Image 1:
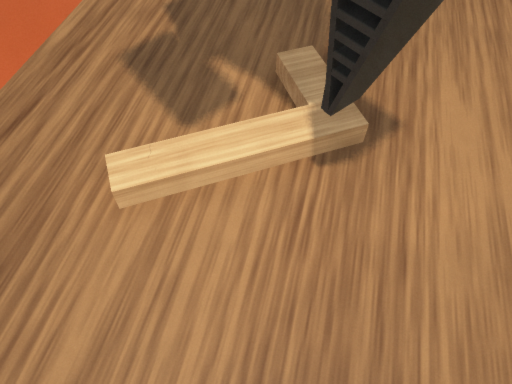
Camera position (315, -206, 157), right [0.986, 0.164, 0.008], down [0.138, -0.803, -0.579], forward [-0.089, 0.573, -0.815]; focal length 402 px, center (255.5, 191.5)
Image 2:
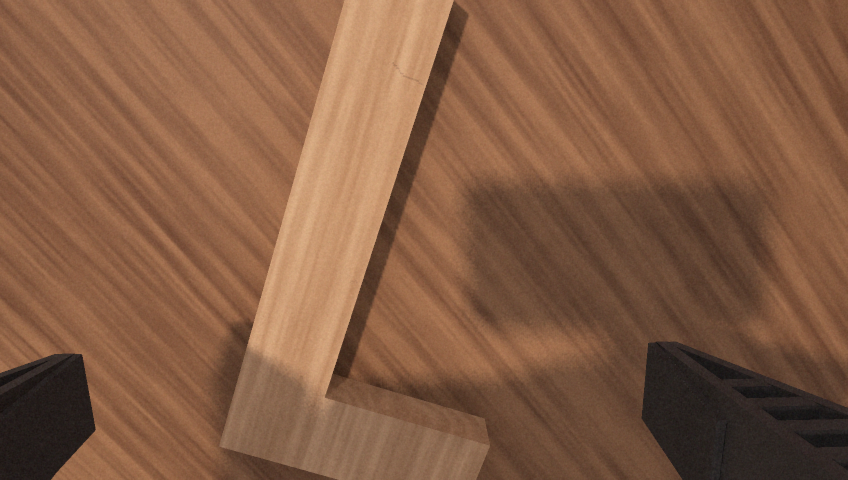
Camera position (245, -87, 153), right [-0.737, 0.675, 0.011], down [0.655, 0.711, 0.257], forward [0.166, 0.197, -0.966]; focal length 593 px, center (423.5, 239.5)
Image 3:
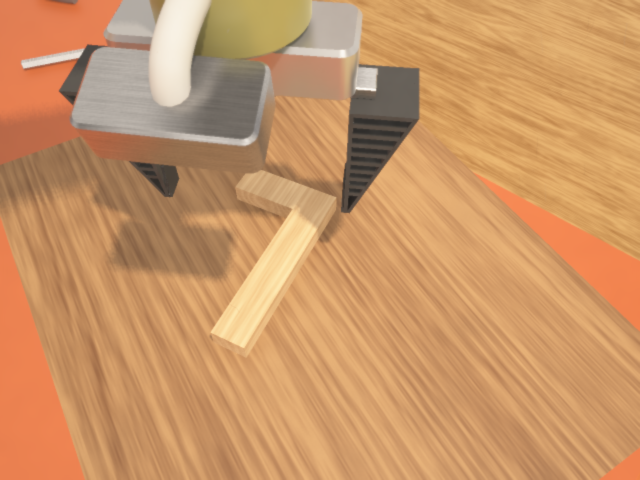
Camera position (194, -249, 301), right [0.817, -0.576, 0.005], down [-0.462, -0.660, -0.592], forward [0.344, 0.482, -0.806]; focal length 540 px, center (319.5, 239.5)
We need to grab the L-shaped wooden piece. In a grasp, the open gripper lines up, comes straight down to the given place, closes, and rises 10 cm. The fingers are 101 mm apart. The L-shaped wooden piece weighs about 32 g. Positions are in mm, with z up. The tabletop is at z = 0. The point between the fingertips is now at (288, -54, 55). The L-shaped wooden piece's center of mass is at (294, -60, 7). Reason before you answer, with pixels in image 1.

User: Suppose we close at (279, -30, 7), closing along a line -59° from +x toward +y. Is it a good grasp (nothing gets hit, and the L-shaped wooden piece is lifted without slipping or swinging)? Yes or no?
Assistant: Open fingertips: (214, 37) and (277, 150)
Their height above the table: 7 mm
Way in: a finger hits the L-shaped wooden piece at (293, 139).
Answer: No
